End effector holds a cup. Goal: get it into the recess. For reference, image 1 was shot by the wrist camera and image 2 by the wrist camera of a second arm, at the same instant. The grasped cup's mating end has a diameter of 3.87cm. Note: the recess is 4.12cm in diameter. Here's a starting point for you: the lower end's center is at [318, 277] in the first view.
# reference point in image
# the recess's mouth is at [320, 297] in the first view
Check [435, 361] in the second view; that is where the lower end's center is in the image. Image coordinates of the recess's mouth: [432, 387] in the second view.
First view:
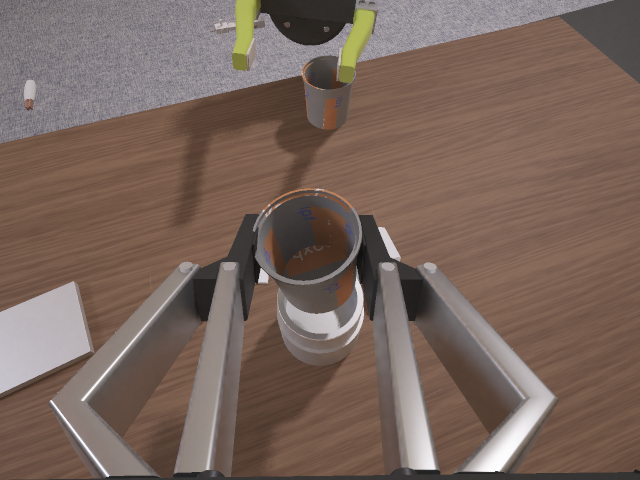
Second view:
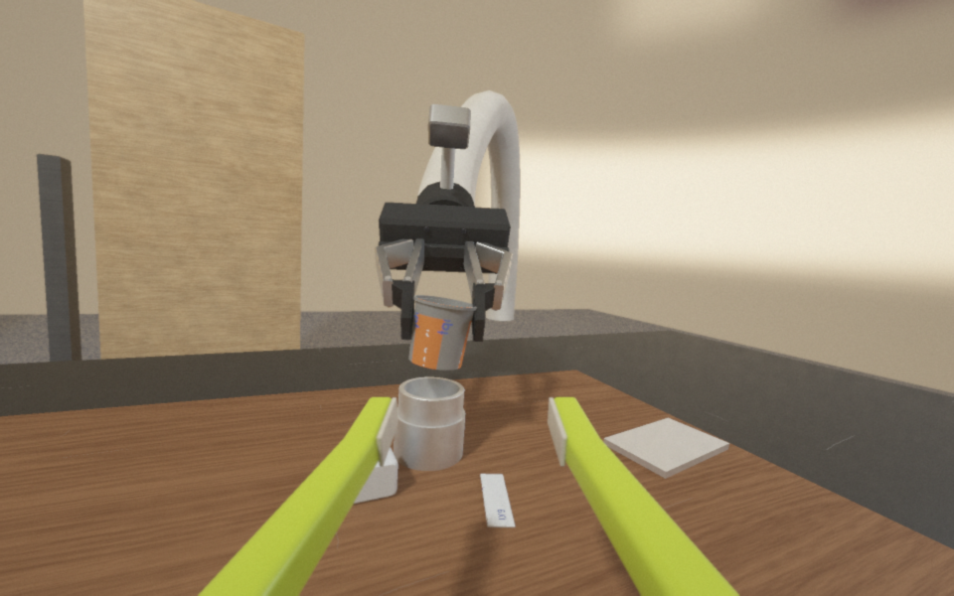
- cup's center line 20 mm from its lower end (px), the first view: [313, 260]
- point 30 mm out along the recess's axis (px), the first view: [320, 273]
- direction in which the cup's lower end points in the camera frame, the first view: [0.11, 0.49, 0.87]
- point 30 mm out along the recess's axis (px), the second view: [434, 348]
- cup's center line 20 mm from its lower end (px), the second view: [439, 335]
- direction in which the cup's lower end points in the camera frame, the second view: [-0.18, 0.98, 0.09]
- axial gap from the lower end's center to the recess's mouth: 21 mm
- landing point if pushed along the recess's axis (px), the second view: [433, 388]
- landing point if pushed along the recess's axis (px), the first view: [318, 293]
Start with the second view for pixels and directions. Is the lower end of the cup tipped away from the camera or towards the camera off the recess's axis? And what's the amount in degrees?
1.1° towards
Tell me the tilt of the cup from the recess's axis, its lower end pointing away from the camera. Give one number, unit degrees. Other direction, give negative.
-1.1
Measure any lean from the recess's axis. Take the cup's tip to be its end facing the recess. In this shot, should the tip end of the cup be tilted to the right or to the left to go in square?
It should be tilted to the right.
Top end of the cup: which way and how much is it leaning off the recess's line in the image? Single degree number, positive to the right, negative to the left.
6.4°
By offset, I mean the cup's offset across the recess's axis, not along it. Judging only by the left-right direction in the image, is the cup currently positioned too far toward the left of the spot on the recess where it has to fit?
No
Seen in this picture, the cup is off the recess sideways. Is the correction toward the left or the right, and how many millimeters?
Toward the left, 1 mm
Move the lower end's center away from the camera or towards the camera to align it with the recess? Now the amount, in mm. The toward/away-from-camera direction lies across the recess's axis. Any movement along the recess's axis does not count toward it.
2 mm away
